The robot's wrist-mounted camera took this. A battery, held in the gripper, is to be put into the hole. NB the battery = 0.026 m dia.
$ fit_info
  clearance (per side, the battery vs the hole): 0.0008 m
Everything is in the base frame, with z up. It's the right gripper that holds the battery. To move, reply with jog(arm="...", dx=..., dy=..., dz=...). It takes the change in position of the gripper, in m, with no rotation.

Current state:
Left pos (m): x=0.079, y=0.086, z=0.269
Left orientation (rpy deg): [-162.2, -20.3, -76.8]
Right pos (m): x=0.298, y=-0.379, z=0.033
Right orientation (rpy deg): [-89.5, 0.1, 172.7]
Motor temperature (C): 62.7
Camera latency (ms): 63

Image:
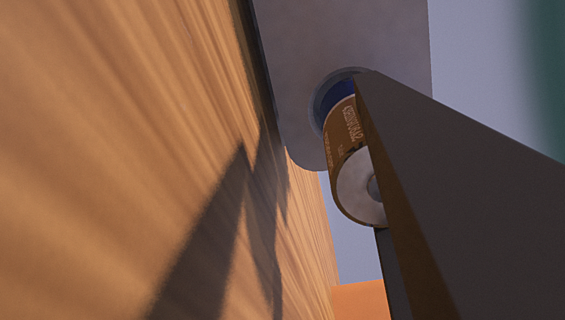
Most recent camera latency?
63 ms
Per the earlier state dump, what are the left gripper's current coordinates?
x=0.079, y=0.086, z=0.269
